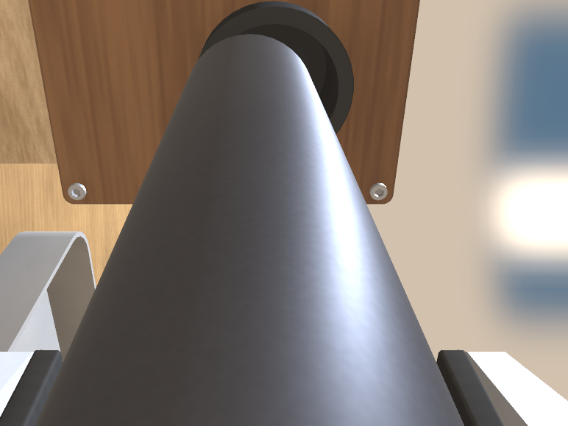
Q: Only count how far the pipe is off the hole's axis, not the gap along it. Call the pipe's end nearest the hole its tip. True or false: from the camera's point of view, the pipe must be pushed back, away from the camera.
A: True

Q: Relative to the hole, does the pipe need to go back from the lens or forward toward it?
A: Back from the lens, 1 mm.

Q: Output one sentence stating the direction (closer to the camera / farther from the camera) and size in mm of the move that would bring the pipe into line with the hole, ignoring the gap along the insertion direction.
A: Move it 1 mm farther from the camera.

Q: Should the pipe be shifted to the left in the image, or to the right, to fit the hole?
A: It should be shifted to the right.

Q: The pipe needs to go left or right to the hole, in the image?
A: Right
